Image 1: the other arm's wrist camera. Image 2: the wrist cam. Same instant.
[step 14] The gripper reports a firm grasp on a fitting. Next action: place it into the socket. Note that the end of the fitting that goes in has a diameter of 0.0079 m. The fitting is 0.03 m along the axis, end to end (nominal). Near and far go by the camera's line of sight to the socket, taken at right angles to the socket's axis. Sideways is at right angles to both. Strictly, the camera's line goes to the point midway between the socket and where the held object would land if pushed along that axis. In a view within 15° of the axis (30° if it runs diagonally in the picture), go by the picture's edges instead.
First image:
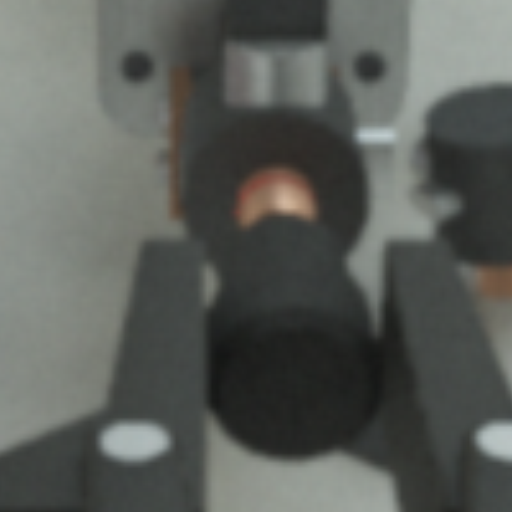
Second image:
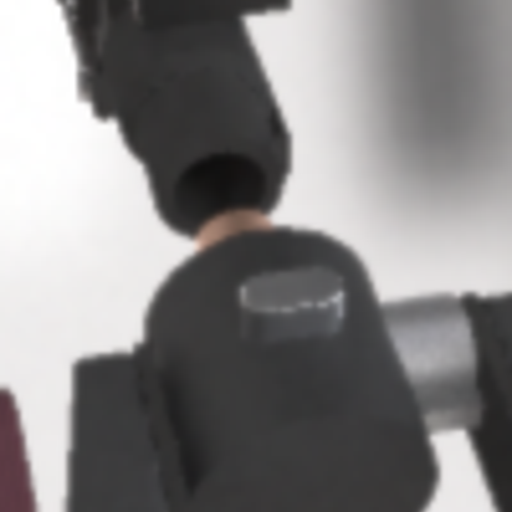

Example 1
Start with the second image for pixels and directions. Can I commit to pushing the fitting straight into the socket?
Yes. It's lined up and straight, so push it straight in.
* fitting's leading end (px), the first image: (279, 241)
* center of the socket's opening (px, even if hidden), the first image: (283, 272)
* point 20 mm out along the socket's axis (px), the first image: (275, 191)
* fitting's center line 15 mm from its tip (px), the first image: (273, 182)
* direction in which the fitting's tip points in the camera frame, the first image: [0.00, 0.48, -0.87]
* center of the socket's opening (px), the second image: (220, 190)
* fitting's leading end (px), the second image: (236, 242)
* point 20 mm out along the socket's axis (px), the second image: (267, 343)
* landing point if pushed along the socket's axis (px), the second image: (220, 191)
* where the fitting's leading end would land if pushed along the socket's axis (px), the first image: (282, 272)
